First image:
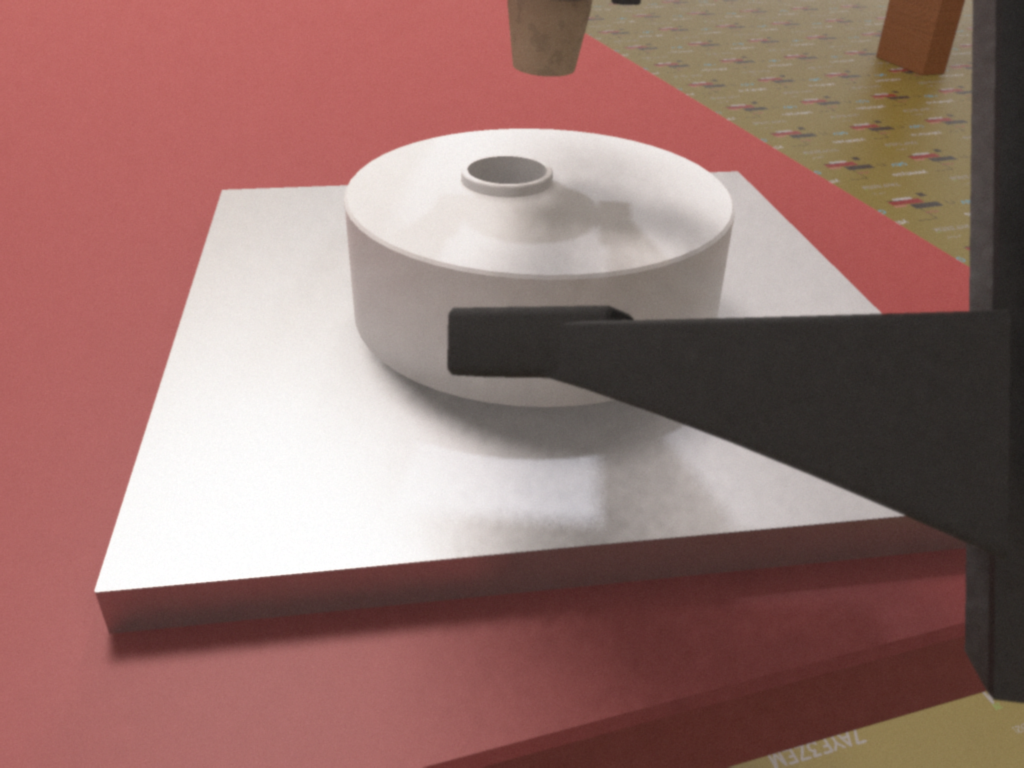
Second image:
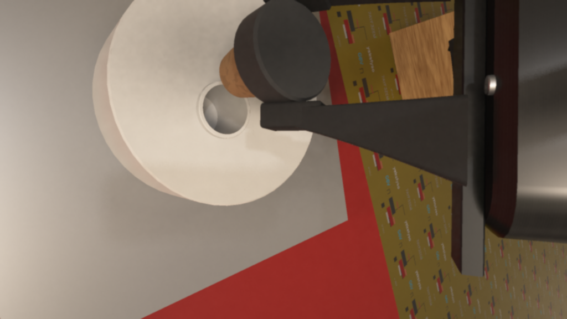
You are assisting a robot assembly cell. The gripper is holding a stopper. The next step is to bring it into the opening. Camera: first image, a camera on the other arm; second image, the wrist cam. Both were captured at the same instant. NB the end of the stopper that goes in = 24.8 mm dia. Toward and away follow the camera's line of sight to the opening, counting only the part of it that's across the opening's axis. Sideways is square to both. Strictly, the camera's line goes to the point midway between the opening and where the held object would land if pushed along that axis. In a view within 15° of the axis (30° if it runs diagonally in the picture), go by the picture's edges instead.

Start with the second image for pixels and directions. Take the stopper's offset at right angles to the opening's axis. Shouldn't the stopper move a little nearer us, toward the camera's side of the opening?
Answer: No

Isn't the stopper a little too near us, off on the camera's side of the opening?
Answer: Yes

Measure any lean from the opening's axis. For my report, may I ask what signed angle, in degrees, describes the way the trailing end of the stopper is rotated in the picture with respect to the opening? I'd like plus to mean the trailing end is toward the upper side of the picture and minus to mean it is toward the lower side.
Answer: +2°

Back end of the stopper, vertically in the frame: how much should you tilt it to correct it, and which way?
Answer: 2°, down

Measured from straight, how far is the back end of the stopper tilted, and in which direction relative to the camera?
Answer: 3°, away from the camera

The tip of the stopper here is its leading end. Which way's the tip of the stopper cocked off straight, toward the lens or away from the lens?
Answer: Toward

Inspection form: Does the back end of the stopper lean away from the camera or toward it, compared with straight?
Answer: The back end leans 3° away from the camera.

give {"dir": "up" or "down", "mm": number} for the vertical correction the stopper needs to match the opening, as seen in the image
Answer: {"dir": "down", "mm": 13}

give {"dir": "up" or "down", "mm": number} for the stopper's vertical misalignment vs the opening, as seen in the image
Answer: {"dir": "up", "mm": 13}

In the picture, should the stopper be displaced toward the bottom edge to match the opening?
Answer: Yes
